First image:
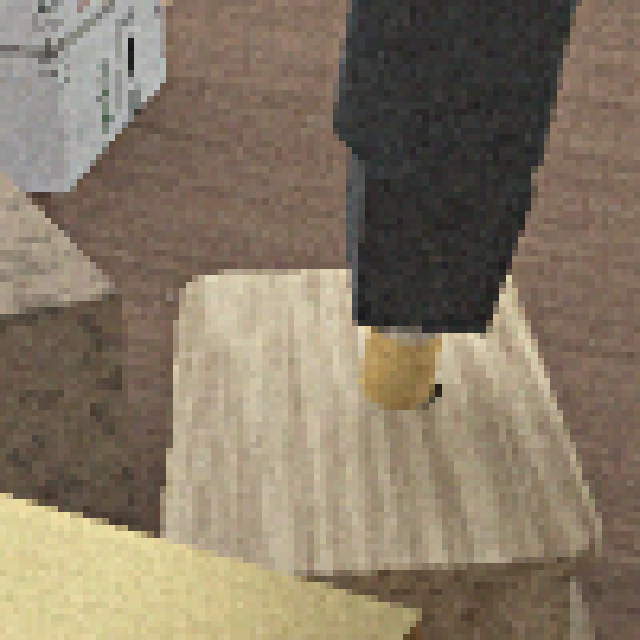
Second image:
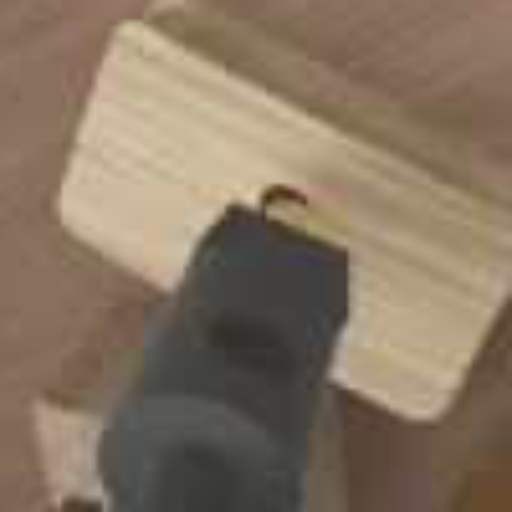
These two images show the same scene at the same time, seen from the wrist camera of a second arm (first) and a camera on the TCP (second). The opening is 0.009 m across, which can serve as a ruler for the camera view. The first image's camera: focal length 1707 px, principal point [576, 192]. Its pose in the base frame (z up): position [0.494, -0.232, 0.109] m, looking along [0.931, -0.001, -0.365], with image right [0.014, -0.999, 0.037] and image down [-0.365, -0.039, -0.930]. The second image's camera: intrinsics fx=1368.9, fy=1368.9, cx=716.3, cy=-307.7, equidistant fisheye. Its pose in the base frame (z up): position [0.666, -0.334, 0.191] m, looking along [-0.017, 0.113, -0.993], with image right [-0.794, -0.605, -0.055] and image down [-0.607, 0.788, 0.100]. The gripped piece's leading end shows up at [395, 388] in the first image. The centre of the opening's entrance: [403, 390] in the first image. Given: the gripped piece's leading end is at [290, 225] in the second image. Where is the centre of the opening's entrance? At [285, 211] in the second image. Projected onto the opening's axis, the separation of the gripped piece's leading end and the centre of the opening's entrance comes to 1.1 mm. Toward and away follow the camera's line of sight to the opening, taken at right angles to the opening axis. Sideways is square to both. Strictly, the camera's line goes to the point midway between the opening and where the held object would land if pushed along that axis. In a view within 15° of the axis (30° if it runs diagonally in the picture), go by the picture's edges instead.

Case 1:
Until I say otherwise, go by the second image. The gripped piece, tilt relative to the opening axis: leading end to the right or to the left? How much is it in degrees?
Left, 7°
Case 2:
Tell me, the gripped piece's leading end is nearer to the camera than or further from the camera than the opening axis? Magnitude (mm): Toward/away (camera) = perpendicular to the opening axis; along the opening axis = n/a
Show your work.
The second image: leading end at [290, 225], opening at [285, 211]
The first image: leading end at [395, 388], opening at [403, 390]
Let g be the gap along the axis, d the offset away from the second image's camera, and s the offset to the right in the second image
s ≈ 1.8 mm
In the second image it looks 1.2 mm out along the axis: 0.57 g + 0.82 d - 0.01 s = 1.2
In the first image it looks 0.2 mm out along the axis: 0.88 g + 0.05 d - 0.47 s = 0.2
Solving: g = 1.1 mm, d = 0.7 mm
=> Further, 0.7 mm
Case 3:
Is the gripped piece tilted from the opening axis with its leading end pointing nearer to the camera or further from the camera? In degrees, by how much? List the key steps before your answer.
If it were straight, the gripped piece would be seen about 35° from end-on
It's seen about 27° from end-on
Its rear end leans 35 - 27 = 8° nearer to the camera, so its leading end points further from the camera
=> Further, 8°
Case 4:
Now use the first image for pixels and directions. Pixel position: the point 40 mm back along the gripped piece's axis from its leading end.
[450, 70]
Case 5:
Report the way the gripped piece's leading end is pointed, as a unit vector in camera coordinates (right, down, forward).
[-0.19, 0.86, 0.47]
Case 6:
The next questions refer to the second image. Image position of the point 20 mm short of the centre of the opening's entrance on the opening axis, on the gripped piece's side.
[237, 274]
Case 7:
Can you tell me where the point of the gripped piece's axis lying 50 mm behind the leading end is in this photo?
[226, 398]
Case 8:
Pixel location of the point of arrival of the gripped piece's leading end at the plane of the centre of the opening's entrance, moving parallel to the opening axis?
[293, 221]
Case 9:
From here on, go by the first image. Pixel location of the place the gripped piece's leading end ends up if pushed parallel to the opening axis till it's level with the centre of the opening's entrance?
[395, 397]
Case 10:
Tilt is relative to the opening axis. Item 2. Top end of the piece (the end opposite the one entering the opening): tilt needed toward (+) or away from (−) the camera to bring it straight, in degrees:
-8°
